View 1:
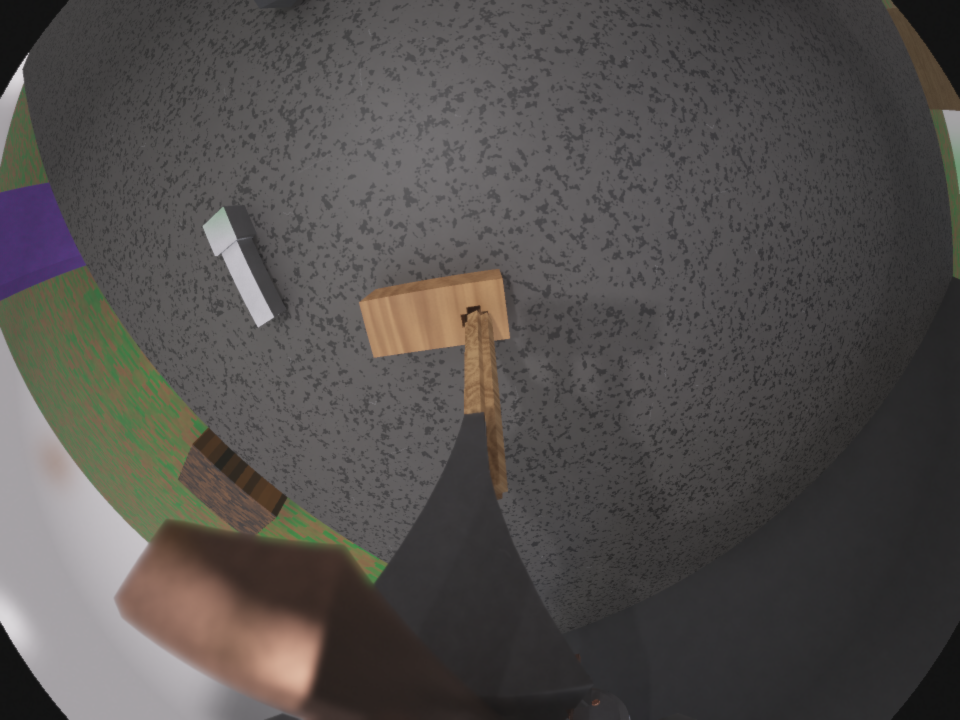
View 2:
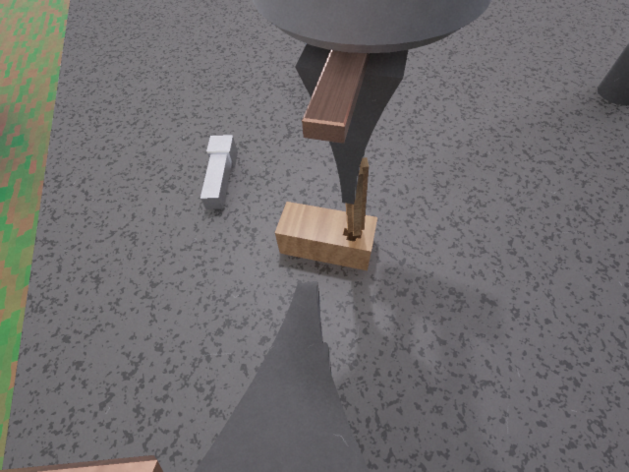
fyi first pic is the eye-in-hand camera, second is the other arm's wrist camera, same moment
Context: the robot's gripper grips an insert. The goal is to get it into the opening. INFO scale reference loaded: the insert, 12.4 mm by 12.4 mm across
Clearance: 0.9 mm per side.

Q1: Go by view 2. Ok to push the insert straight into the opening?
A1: No. Tilt the insert's rear end 2° to the right and 15° away from the viewer, pivoting on its tip. Twist it 21° clockwise, as seen from its rear end. Shift the insert 1.9 mm to the left. Then guide it straight in.
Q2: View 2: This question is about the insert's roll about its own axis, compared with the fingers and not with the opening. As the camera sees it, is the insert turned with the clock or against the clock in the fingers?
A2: against
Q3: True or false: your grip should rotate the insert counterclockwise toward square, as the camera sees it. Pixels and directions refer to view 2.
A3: False
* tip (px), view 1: (478, 321)
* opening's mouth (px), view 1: (475, 319)
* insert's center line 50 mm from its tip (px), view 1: (481, 392)
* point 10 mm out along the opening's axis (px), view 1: (475, 325)
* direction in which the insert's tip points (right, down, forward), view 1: [-0.03, -0.64, 0.77]
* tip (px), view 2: (355, 228)
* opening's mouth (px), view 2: (352, 233)
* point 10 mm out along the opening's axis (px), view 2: (353, 225)
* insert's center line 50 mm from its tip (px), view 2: (355, 200)
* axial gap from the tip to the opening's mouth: 6.6 mm
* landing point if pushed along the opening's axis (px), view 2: (355, 232)
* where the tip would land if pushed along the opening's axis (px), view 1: (478, 317)
